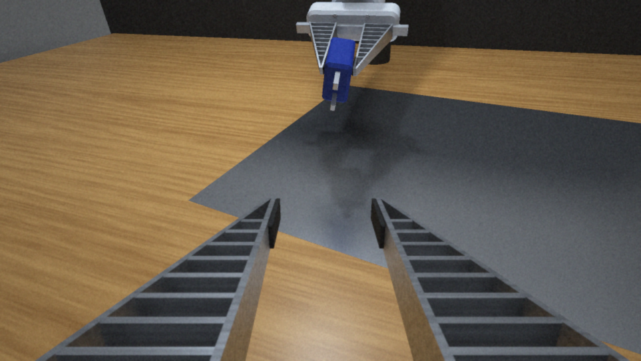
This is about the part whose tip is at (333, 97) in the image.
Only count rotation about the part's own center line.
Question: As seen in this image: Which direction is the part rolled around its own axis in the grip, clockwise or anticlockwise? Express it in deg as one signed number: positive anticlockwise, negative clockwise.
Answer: -9.1
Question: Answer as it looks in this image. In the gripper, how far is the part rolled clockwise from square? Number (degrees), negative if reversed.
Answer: 9.1
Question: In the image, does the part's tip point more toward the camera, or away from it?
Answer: Toward
